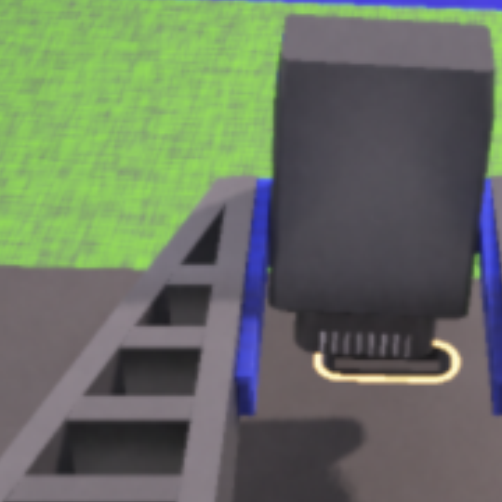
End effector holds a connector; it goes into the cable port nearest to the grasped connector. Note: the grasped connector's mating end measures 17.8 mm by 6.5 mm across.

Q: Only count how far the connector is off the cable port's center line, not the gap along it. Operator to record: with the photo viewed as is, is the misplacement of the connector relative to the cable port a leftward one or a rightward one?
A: Leftward

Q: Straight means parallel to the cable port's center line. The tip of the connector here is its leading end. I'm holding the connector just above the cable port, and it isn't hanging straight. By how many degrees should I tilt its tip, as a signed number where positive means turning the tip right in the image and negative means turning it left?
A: 4°

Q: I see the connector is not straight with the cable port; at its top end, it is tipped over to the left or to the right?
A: It is tipped to the right.

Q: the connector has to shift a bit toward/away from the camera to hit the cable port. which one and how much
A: away, 7.6 mm

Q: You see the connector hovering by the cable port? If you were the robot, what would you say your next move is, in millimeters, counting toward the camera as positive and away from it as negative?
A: -7.6 mm
